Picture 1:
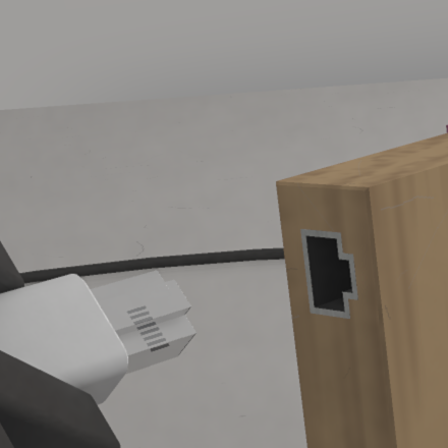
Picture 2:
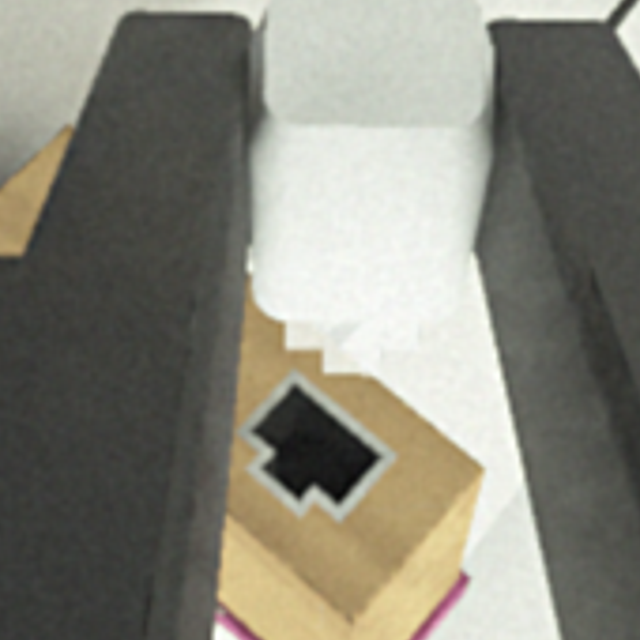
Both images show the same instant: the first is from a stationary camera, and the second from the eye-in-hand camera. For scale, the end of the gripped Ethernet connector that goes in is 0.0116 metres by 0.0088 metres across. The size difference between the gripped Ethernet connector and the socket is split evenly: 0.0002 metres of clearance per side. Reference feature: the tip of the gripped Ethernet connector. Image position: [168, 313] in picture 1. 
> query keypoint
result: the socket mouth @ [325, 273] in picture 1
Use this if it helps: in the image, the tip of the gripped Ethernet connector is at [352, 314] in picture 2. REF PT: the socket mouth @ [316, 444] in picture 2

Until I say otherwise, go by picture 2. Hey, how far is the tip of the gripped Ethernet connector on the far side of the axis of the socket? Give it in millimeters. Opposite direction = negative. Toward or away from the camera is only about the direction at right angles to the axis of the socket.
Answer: 2.4
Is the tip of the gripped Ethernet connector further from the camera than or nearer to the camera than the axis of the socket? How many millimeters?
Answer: Further, 2.4 mm
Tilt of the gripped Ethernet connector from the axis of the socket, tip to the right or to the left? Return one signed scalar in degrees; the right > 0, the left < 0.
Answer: -1
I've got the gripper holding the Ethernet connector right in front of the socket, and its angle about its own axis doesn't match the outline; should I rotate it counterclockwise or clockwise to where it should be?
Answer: Rotate it 40° clockwise.
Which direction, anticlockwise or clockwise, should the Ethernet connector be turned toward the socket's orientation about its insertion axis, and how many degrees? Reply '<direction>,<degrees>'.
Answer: clockwise,40
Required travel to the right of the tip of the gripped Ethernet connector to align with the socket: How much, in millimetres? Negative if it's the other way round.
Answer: -3.0
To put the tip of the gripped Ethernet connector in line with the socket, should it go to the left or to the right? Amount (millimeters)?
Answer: Left, 3.0 mm
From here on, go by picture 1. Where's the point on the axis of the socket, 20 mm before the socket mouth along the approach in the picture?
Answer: [233, 304]
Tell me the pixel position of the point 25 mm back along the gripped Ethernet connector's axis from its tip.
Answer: [32, 355]
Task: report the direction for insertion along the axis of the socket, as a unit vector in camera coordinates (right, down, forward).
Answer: [0.74, -0.21, 0.64]
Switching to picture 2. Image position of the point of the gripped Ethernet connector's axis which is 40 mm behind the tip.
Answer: [369, 112]
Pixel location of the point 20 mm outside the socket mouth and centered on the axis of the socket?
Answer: [317, 376]
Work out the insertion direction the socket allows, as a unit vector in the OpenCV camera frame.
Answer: [0.00, 0.51, 0.86]
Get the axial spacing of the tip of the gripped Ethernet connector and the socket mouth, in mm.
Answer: 29.6 mm
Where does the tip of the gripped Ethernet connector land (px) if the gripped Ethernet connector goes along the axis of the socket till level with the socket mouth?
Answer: [346, 422]
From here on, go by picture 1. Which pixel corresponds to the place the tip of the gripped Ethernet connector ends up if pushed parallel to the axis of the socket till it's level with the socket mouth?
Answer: [308, 266]
